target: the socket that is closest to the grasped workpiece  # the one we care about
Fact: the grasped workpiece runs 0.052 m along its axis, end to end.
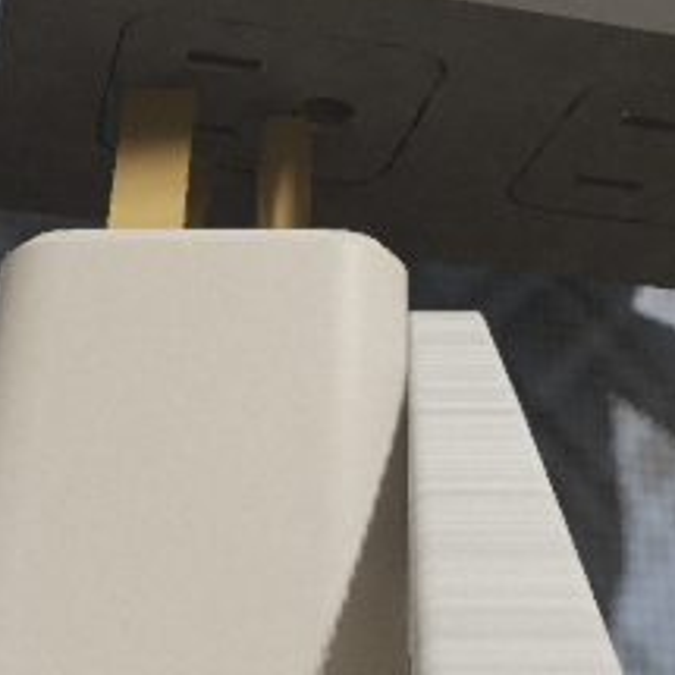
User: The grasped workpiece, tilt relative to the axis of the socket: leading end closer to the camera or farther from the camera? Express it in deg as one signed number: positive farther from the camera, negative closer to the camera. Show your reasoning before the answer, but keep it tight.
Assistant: Leading end at (225, 122)
30 mm back along its center line: (199, 447)
If it were straight, that would be at (199, 447)
The difference has a component of 0.0 px closer to the camera
At about 3.87 px/mm, that's 0.0 / 3.87 = 0.0 mm
Its back end leans asin(0.0 / 30) = 0° that way
Final answer: 0
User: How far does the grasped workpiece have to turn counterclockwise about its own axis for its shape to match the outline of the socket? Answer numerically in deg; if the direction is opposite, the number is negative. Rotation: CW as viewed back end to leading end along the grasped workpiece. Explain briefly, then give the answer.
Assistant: Across its leading end, its midline runs from (138, 122) to (312, 122)
Matched to the socket, that would run from (138, 110) to (310, 134)
So it's rolled about 16° counterclockwise
Final answer: -16
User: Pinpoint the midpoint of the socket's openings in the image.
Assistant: (265, 105)
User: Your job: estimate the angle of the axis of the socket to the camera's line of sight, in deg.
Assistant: 60
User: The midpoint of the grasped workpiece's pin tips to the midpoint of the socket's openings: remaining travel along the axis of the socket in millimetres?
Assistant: 1.9 mm
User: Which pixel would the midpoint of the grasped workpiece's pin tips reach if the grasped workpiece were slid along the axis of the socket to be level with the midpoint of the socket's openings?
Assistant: (227, 105)
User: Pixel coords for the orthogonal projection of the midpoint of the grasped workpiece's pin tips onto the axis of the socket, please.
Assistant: (264, 123)
